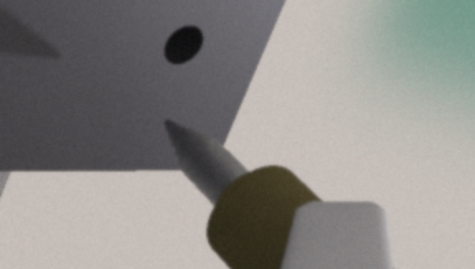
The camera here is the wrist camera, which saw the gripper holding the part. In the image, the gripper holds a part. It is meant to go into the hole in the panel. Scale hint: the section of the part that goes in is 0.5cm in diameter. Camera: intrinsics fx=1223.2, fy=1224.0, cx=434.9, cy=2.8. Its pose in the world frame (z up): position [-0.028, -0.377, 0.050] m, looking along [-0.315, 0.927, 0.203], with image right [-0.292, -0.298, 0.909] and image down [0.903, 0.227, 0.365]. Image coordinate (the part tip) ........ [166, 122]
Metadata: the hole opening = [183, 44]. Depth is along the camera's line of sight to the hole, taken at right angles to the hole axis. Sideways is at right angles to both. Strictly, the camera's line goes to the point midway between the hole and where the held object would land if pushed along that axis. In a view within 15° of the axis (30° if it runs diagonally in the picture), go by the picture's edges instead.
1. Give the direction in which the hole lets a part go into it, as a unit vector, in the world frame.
[-0.42, 0.66, -0.62]
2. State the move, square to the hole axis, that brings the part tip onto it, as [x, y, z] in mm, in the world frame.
[-6.4, 0.2, 4.5]
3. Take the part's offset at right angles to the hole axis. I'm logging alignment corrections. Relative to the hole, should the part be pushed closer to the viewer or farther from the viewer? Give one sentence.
It should be pushed farther from the viewer.
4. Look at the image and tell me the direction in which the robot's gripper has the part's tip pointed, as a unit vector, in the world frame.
[-0.42, 0.68, -0.61]
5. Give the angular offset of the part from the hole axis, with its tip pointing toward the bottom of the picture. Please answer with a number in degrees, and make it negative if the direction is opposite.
0
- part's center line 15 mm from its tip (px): [238, 195]
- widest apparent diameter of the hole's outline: 45 px
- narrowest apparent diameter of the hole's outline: 32 px
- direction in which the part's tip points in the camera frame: [-0.63, -0.44, 0.63]
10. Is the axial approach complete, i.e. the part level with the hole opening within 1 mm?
no
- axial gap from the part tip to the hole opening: 9.1 mm
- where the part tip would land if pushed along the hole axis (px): [127, 81]
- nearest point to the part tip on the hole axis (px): [224, 83]
